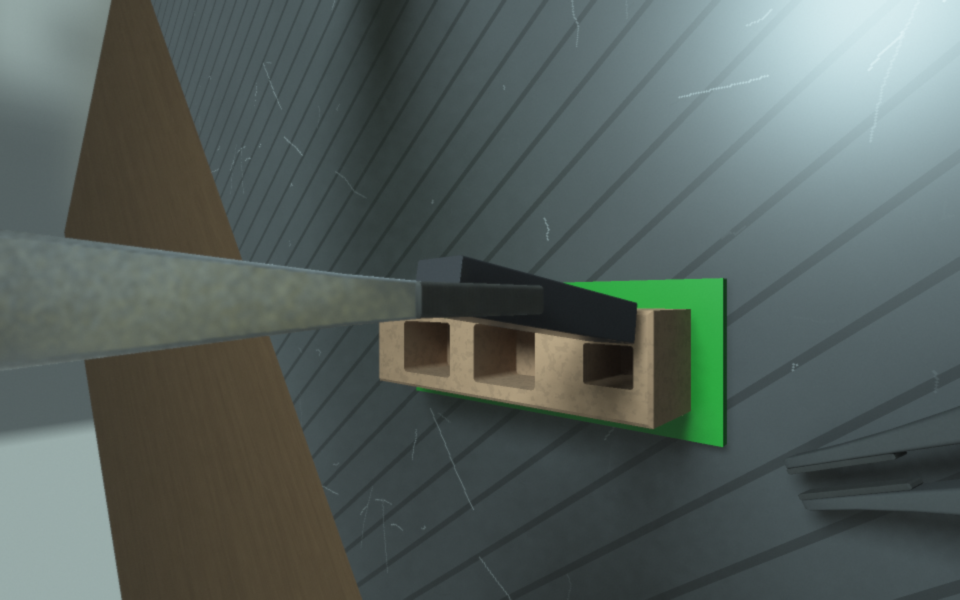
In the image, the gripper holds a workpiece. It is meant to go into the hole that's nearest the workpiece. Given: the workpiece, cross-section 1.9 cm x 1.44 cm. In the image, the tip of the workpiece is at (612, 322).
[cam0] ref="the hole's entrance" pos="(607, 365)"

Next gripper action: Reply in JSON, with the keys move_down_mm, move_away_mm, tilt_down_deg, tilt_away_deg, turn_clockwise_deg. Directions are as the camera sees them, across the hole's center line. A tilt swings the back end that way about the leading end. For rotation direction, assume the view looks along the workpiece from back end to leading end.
{"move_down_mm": 15.0, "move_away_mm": 6.9, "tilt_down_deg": 10, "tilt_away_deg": -6, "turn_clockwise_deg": 0}

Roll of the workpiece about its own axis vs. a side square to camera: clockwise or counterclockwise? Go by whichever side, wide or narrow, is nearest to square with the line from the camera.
counterclockwise

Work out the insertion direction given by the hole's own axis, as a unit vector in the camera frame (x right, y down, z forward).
[0.67, 0.00, 0.74]

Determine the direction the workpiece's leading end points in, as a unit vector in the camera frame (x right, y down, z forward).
[0.75, 0.15, 0.64]

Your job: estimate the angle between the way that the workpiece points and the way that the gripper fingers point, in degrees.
11°

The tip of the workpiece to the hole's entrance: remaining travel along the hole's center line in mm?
4.0 mm

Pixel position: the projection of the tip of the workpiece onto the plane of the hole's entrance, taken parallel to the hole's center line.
(617, 322)

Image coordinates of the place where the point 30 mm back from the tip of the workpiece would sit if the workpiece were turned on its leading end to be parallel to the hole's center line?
(566, 325)

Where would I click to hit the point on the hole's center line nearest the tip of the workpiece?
(601, 366)
